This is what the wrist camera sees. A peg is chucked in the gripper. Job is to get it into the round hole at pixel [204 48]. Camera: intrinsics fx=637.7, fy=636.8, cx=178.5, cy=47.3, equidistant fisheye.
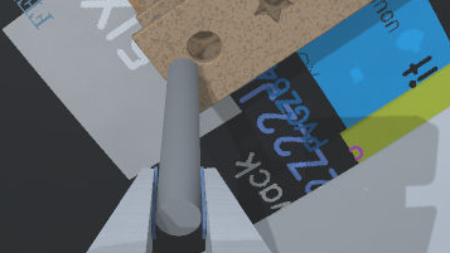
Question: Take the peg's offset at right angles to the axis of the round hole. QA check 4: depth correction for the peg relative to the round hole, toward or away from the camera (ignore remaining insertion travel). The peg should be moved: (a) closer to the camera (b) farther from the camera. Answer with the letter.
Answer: a
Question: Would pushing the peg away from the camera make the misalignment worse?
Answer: Yes
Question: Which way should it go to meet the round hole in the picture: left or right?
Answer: Right
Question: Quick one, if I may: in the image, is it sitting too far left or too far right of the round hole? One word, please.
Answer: left
